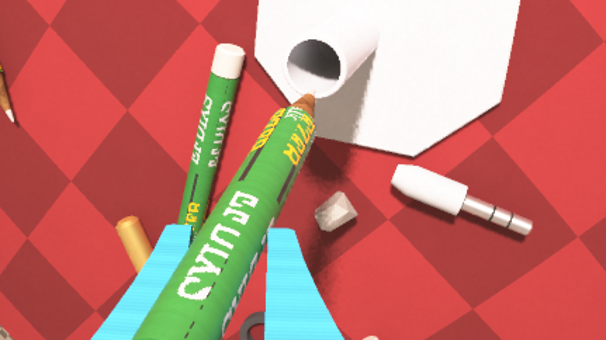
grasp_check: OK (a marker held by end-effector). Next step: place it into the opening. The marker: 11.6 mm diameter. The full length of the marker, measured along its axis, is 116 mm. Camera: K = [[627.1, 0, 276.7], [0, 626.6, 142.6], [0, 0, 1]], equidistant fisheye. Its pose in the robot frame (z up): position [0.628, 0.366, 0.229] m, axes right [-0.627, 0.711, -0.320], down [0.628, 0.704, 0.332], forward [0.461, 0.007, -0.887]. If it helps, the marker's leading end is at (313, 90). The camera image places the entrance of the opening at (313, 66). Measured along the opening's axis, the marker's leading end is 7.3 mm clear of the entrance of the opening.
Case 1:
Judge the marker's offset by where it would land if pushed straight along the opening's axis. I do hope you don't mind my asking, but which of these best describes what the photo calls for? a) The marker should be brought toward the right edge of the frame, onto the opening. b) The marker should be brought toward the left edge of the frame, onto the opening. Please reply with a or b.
b

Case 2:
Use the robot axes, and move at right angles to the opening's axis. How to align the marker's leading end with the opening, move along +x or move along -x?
-x

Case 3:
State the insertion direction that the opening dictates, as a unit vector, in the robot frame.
[0.00, 0.00, -1.00]

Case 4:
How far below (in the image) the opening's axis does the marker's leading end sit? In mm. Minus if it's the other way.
5.1

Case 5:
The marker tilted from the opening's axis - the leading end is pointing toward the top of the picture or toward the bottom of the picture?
up

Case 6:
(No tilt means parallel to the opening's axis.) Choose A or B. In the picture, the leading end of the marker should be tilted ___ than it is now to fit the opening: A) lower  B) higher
A

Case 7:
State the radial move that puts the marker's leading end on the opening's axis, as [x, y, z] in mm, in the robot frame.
[-2.5, -4.8, 0.0]

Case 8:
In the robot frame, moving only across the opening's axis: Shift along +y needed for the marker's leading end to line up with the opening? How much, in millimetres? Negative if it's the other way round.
-4.8

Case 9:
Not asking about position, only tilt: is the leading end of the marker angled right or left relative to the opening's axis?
left

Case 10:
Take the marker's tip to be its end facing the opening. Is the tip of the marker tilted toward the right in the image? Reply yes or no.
no
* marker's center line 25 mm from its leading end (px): (292, 128)
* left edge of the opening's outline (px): (287, 64)
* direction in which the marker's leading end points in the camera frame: [0.25, -0.44, 0.86]
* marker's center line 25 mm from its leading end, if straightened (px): (285, 117)
